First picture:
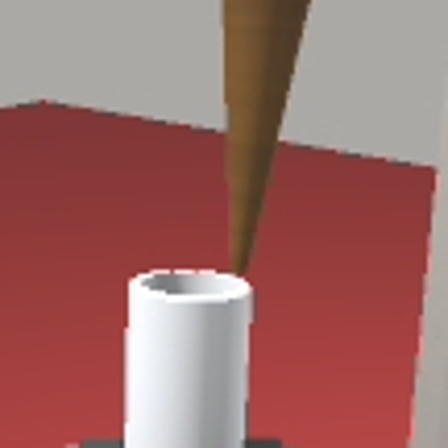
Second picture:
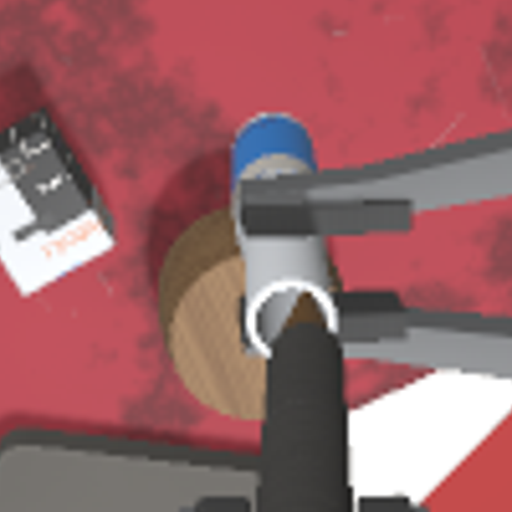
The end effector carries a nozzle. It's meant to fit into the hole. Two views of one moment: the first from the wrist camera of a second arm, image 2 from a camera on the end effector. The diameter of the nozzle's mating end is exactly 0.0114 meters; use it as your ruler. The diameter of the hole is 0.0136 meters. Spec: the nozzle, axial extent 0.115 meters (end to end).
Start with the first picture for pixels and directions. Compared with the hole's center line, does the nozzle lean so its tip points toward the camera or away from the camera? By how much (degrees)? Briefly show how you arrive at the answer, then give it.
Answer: If it were straight, the nozzle would be seen about 77° from end-on
It's seen about 80° from end-on
Its tail end leans 80 - 77 = 3° away from the camera, so its tip points toward the camera
Answer: toward, 3 deg
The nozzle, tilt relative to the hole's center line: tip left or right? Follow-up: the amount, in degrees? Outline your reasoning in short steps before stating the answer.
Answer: Tip at [238, 271]
30 mm back along its center line: [262, 35]
If it were straight, that would be at [250, 34]
The difference has a component of 12.7 px right
At about 8.04 px/mm, that's 12.7 / 8.04 = 1.6 mm
Its tail end leans asin(1.6 / 30) = 3° that way, so its tip points left
Answer: left, 3 deg
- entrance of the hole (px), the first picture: [190, 283]
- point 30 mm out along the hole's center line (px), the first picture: [198, 52]
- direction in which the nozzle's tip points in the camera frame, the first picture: [-0.08, 0.96, 0.28]
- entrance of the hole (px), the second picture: [291, 322]
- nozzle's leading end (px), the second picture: [306, 295]
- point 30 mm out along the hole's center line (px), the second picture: [298, 384]
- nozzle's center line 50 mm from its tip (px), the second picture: [305, 386]
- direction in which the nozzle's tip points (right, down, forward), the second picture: [0.03, -0.37, 0.93]
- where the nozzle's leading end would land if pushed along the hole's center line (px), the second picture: [305, 290]
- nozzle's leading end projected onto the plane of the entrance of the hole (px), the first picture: [237, 289]
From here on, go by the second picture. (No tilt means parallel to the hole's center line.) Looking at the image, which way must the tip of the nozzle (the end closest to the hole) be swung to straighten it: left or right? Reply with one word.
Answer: left
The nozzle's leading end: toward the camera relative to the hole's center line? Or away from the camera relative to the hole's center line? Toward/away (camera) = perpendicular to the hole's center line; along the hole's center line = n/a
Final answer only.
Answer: toward
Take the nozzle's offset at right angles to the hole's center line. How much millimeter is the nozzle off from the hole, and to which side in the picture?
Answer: 3.3 mm to the right
